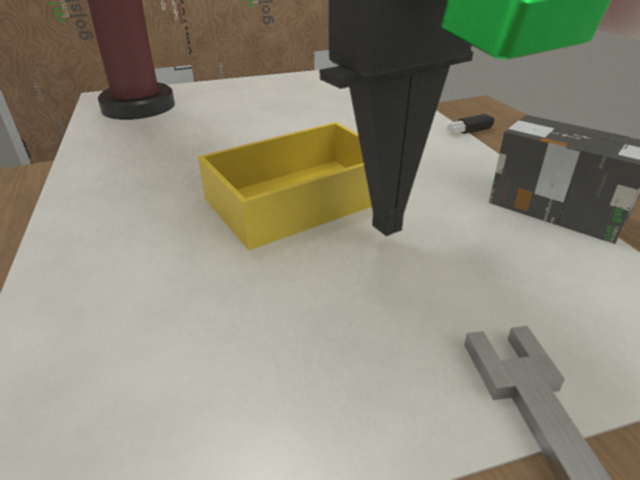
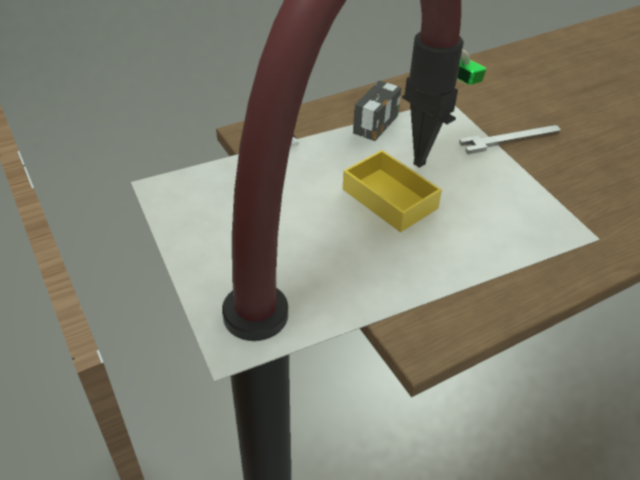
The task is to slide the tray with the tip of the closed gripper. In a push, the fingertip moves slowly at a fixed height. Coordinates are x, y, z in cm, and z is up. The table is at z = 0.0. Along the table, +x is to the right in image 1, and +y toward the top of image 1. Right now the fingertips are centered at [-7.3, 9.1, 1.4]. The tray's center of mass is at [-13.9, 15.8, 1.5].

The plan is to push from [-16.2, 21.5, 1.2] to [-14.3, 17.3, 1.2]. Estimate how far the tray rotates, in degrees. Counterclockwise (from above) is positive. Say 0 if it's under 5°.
0
